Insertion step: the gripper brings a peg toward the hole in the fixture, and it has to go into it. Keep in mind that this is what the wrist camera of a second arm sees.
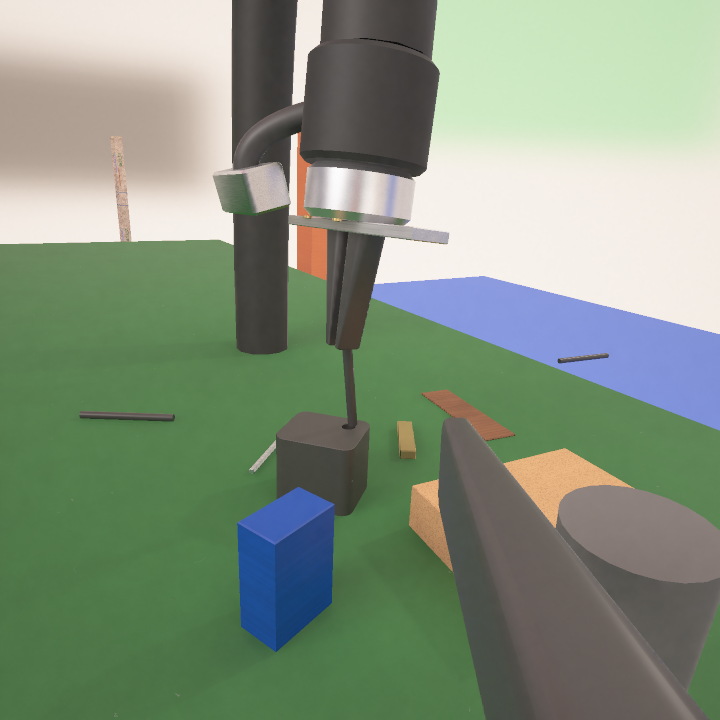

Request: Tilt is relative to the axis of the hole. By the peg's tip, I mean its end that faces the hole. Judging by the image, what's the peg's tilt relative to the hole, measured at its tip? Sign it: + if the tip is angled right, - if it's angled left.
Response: 5°
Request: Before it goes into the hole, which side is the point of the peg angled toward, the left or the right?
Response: It's angled toward the right.
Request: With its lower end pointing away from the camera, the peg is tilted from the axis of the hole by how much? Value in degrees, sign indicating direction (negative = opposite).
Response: 7
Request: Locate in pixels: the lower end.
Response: (352, 424)
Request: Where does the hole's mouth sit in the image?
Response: (348, 426)
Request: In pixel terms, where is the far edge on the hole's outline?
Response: (348, 423)
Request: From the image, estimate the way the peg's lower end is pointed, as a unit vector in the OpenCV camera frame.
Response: [0.05, 0.90, 0.43]
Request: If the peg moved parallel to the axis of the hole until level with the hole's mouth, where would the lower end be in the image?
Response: (352, 424)
